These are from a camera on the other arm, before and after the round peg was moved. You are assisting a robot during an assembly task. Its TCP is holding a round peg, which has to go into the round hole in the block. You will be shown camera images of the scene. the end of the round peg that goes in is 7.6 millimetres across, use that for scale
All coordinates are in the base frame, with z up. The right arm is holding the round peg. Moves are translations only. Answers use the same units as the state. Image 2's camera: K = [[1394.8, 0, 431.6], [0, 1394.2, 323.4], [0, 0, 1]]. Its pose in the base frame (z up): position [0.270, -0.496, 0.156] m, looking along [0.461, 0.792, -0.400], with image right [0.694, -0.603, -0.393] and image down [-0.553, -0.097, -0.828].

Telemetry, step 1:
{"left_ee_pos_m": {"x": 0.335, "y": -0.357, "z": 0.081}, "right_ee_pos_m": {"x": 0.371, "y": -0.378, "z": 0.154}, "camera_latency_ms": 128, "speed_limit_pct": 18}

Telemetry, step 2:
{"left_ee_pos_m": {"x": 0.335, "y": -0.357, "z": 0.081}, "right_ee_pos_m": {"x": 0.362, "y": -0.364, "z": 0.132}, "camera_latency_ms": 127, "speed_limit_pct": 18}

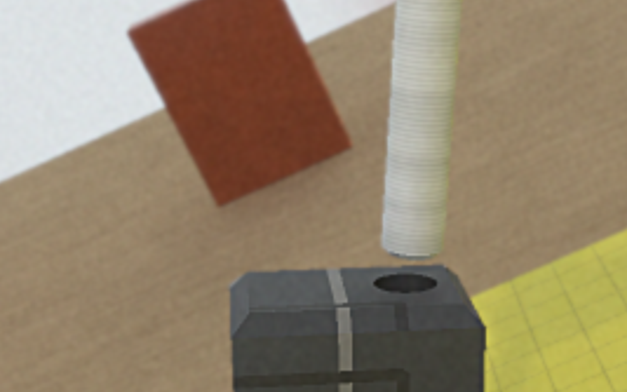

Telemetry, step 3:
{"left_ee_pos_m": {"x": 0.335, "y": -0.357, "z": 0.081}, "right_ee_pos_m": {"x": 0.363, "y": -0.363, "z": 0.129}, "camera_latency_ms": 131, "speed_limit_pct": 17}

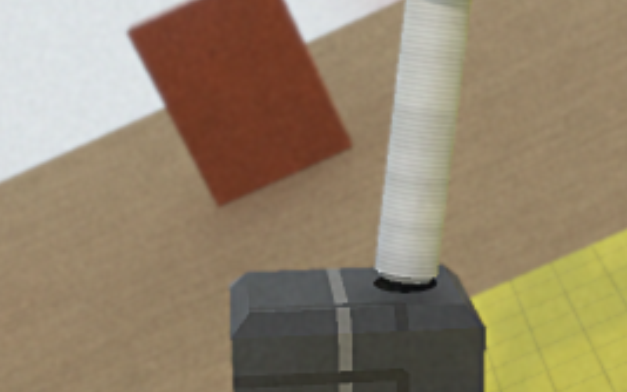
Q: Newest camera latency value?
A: 131 ms
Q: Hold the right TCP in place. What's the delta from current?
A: {"x": 0.000, "y": 0.000, "z": 0.000}
